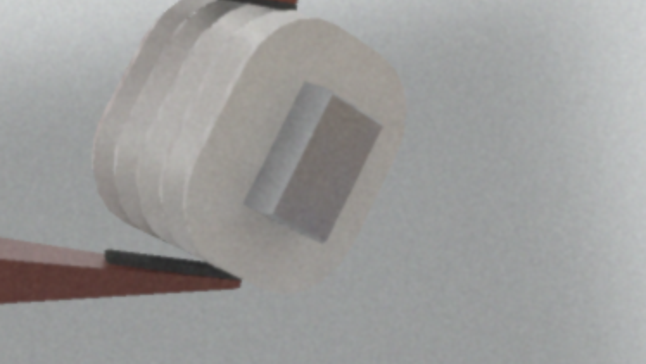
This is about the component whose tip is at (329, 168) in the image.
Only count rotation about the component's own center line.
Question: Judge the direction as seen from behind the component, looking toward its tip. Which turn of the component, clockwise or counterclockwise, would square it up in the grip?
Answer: Clockwise
